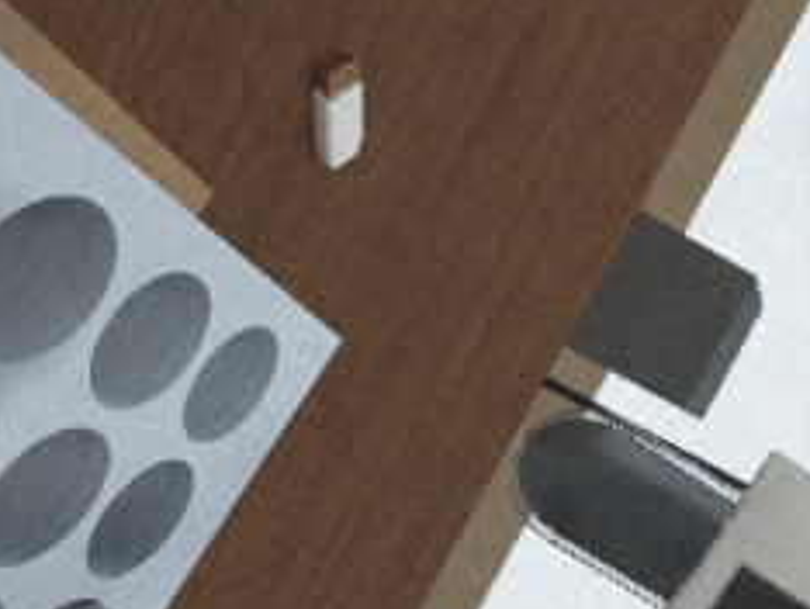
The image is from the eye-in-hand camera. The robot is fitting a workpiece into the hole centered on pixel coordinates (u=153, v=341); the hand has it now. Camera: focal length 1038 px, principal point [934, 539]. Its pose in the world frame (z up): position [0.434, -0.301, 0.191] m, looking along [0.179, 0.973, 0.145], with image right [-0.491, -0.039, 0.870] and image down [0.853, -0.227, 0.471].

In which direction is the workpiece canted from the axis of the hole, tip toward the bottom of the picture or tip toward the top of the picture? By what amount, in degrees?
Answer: Up, 5 degrees
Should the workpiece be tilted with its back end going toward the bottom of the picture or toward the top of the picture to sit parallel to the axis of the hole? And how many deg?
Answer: Up, 5 degrees
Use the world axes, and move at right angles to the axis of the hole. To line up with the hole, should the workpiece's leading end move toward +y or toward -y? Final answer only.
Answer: +y
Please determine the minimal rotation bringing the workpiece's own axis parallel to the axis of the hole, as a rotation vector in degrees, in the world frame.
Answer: [2, -6, 0]
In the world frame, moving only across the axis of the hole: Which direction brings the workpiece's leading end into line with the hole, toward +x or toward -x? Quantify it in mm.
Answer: +x, 15.4 mm
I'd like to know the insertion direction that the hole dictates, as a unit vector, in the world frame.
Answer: [0.00, 0.00, -1.00]
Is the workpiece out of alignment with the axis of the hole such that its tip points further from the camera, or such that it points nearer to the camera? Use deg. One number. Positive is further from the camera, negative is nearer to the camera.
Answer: -4
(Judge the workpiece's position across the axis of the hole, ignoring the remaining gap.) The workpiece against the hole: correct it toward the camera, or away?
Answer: away
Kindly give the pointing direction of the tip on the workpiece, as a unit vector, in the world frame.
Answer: [-0.10, -0.04, -0.99]
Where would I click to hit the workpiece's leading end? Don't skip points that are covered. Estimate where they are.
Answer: [524, 440]
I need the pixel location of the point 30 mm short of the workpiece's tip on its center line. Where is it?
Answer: [681, 539]
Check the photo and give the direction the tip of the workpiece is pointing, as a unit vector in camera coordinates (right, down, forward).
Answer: [-0.81, -0.55, -0.20]
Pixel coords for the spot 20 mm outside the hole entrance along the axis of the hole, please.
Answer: [272, 401]
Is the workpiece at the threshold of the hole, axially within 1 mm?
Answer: No
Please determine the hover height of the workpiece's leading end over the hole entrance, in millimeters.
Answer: 59.4 mm
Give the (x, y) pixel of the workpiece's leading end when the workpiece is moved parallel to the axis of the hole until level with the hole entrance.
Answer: [170, 255]
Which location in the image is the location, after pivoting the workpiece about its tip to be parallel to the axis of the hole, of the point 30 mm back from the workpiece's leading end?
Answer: [689, 526]
